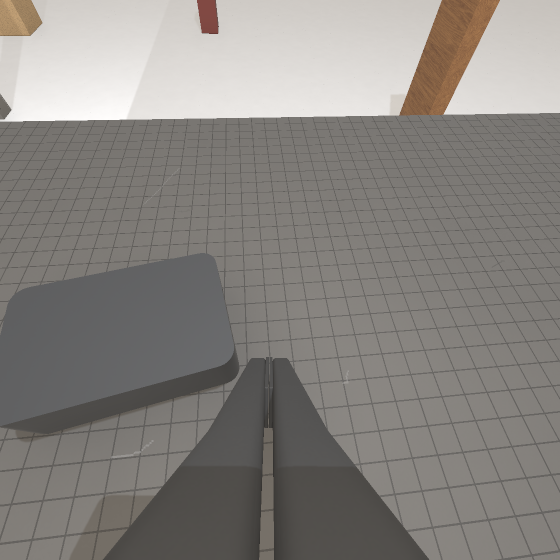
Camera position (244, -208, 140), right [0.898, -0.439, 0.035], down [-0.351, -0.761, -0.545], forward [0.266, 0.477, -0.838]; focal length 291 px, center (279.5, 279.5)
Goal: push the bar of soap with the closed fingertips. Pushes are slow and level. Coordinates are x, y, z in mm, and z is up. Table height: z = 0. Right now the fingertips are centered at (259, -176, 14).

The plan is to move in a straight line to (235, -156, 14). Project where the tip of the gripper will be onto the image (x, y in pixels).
(198, 354)

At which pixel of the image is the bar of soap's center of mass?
(130, 336)

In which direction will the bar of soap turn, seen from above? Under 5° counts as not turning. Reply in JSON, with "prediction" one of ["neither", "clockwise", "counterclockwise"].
{"prediction": "neither"}

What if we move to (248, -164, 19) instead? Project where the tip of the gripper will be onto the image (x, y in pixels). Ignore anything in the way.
(233, 353)

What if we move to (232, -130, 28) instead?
(168, 294)

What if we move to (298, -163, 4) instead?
(326, 321)

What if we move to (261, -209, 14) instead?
(308, 450)
